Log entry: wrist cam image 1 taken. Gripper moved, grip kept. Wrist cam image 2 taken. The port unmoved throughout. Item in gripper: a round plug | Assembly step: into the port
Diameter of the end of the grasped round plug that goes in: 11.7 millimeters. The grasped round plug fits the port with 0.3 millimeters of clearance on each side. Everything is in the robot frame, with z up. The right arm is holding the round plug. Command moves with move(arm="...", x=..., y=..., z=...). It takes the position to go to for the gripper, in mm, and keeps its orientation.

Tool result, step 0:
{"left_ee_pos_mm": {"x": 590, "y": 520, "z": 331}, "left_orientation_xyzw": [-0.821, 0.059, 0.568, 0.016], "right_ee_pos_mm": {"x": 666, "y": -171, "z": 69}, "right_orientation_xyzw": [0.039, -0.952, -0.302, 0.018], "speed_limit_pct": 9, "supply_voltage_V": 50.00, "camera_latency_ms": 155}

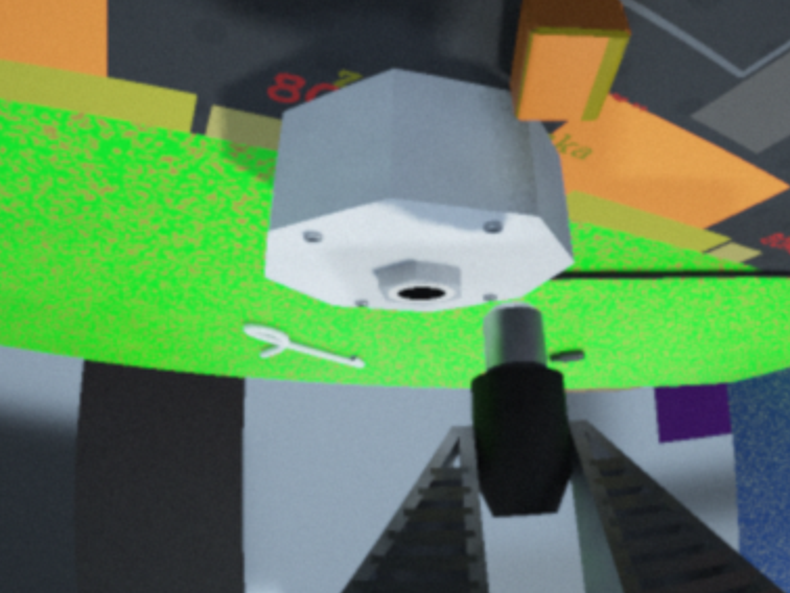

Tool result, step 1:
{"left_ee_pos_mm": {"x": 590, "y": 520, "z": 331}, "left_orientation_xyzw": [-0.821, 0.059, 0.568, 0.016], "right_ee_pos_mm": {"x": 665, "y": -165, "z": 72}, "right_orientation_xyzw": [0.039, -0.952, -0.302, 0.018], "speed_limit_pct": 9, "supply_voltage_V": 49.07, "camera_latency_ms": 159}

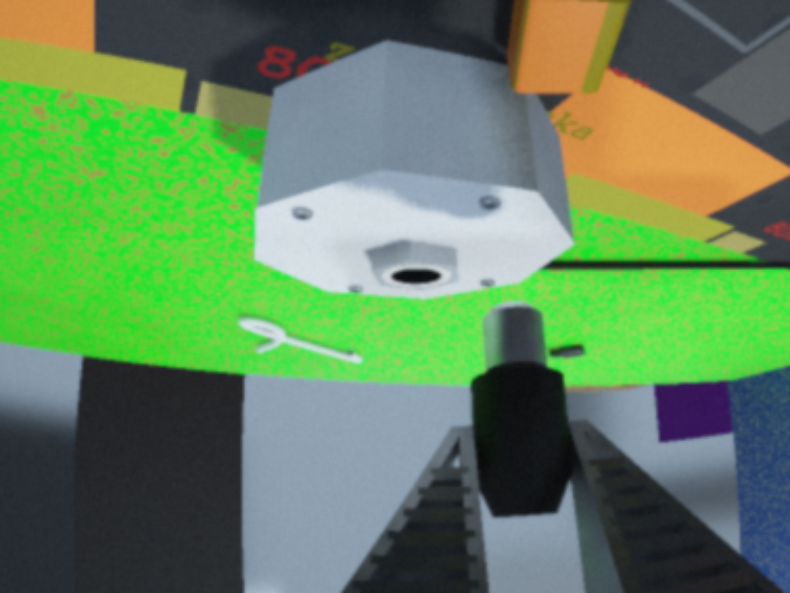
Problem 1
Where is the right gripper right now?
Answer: {"x": 665, "y": -165, "z": 72}
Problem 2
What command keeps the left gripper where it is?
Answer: move(arm="left", x=590, y=520, z=331)
